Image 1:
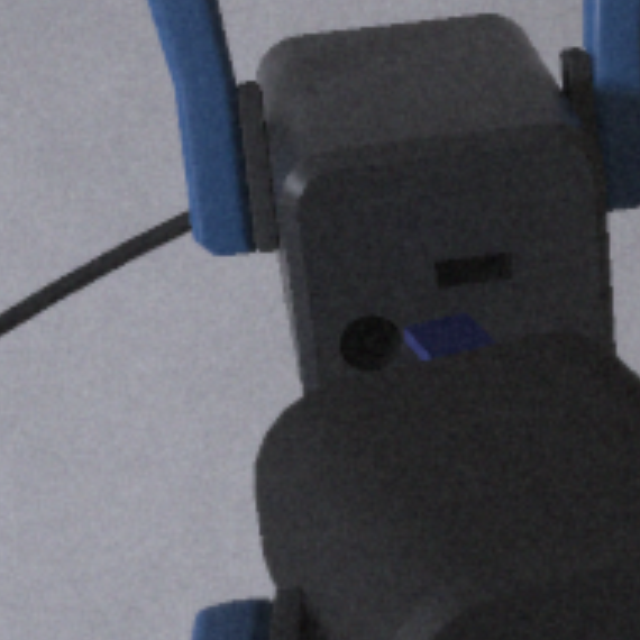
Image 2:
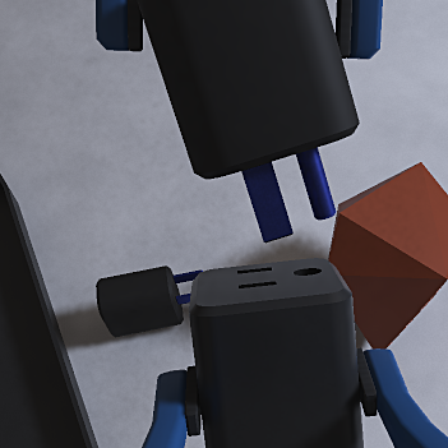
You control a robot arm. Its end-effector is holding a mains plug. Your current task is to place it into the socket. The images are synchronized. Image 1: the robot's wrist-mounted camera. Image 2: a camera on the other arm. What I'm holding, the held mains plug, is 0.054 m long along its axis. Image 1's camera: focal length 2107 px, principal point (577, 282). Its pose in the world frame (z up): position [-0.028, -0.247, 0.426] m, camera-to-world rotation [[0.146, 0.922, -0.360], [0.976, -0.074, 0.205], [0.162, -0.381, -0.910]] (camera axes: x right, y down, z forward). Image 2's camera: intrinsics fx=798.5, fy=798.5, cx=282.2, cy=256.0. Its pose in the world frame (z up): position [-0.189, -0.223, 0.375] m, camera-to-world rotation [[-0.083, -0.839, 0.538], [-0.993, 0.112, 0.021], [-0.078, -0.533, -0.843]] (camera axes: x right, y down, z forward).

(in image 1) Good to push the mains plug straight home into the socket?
No. Tilt the mains plug's back end 11° left, pivoting on its tip. Move the mains plug 5.4 mm right. Then push it straight in.
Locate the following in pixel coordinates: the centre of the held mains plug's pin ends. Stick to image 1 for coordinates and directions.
(390, 397)
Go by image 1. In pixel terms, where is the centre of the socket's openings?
(429, 335)
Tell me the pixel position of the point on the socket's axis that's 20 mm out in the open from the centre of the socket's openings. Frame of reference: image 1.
(458, 423)
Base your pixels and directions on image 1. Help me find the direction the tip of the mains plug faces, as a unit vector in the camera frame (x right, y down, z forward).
[-0.39, -0.34, 0.86]
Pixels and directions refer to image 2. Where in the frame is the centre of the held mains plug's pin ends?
(299, 225)
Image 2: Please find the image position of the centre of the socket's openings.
(280, 274)
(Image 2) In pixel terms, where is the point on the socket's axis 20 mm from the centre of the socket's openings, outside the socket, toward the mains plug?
(271, 181)
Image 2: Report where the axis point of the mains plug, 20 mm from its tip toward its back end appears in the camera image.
(272, 134)
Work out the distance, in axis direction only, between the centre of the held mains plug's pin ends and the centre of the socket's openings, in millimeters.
9.9 mm
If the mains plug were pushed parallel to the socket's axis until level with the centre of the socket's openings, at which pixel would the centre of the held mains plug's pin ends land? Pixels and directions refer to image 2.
(303, 270)
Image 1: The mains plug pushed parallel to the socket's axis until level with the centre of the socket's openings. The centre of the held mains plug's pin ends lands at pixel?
(378, 354)
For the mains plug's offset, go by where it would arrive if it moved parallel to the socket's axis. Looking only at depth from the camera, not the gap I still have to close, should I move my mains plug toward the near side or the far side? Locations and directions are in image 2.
Toward the near side.
